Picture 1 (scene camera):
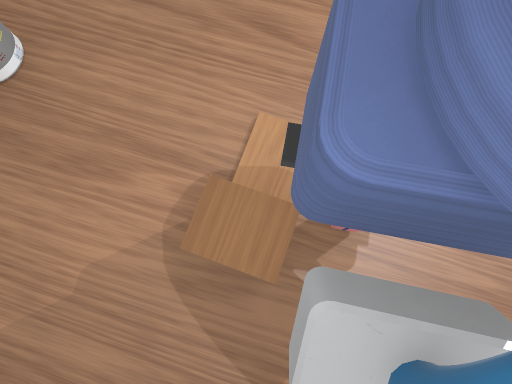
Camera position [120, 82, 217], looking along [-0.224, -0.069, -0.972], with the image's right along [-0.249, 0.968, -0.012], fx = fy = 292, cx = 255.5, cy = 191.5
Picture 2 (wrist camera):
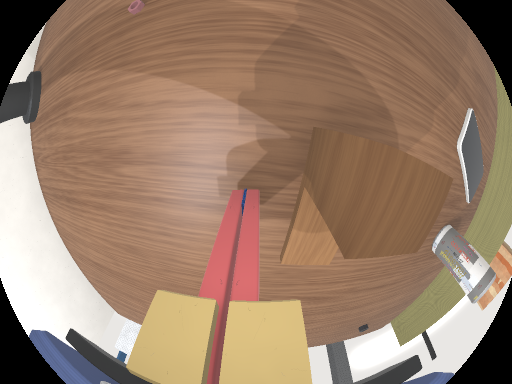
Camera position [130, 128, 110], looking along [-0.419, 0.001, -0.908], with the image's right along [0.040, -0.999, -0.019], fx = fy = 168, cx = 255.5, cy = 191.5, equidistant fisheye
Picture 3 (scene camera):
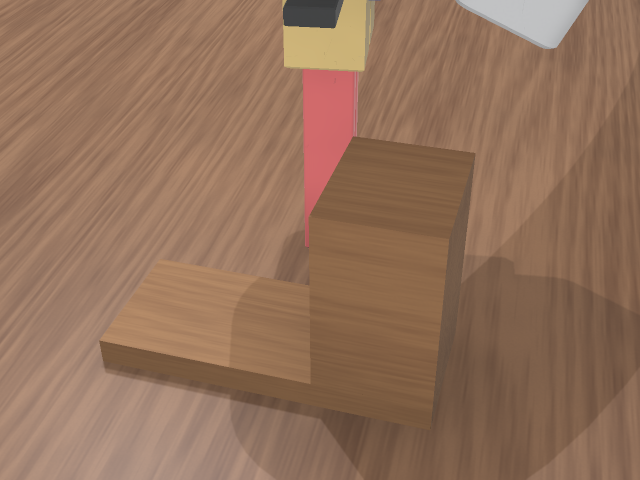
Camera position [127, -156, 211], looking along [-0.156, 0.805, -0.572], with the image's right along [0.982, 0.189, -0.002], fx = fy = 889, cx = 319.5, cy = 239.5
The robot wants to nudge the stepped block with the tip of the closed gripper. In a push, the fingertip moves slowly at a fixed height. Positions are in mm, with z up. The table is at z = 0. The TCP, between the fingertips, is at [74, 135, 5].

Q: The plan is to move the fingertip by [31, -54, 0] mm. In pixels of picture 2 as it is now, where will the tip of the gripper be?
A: [327, 163]

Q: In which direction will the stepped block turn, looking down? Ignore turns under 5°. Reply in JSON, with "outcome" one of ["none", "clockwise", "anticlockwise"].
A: {"outcome": "clockwise"}

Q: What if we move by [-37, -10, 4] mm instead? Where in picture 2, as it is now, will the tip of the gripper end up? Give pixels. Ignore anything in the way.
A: [258, 244]

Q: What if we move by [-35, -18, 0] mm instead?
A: [267, 239]
